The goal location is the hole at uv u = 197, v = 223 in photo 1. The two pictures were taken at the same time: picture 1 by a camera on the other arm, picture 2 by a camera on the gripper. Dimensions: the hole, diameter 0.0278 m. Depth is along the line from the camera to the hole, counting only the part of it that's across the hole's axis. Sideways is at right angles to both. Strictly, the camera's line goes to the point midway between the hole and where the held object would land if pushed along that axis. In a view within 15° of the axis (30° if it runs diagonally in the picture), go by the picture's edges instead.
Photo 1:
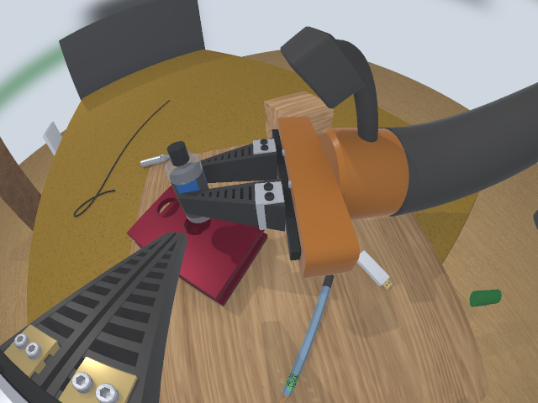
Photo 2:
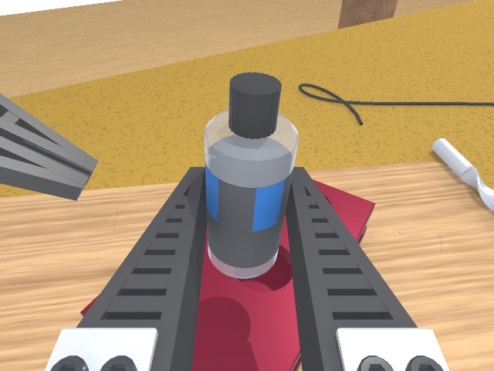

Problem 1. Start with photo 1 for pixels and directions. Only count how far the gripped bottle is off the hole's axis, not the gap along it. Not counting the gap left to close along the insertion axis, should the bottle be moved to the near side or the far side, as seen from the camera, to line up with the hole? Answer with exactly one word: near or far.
far
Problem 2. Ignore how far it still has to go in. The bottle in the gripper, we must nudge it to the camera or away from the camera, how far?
Away from the camera, 15 mm.
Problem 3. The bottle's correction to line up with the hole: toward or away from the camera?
Away
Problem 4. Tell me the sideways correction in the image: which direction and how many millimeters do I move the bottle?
Left, 8 mm
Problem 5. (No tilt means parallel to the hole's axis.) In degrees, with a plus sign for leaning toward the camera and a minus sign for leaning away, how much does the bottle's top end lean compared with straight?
-3°
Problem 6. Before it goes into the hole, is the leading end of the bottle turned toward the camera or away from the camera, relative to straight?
toward
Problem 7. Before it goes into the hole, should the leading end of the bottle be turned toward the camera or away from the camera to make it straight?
away
